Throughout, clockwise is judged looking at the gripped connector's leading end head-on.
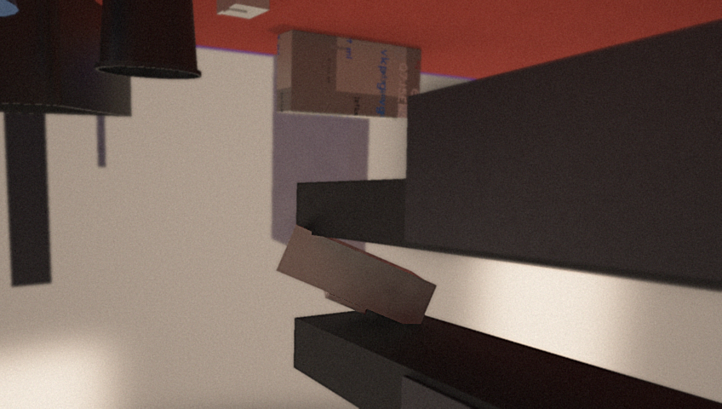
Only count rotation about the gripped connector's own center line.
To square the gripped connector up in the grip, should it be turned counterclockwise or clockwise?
clockwise
